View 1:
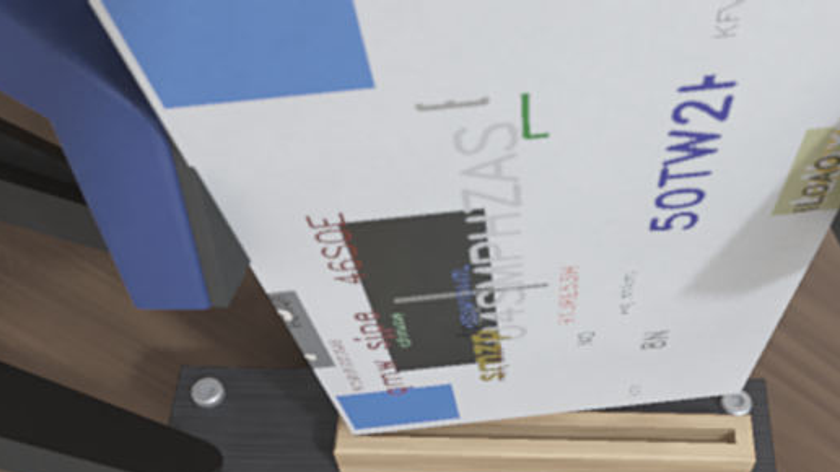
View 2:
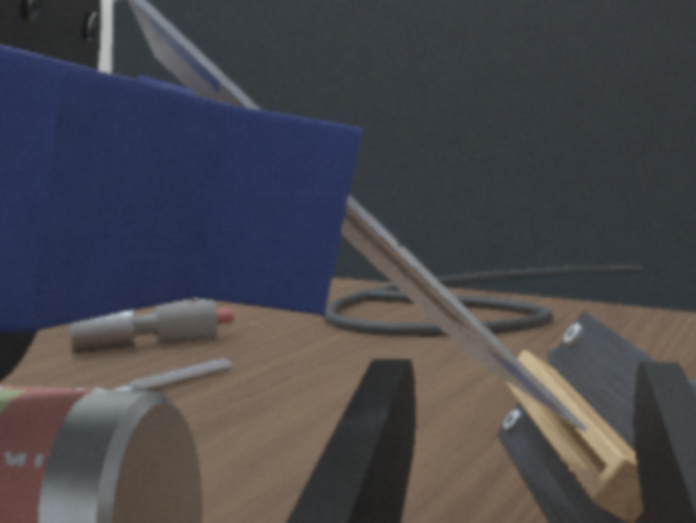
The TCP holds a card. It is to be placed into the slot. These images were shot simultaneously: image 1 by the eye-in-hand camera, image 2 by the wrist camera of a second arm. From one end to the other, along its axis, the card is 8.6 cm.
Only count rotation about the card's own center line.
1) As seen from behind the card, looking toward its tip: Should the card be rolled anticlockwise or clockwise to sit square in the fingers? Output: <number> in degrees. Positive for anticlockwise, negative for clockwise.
-7

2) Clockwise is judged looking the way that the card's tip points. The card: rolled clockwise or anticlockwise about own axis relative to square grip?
Anticlockwise

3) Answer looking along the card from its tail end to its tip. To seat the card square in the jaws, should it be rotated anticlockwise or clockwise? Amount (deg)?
Clockwise, 7°

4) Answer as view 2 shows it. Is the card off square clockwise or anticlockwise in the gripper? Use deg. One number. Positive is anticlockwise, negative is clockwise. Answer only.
+7
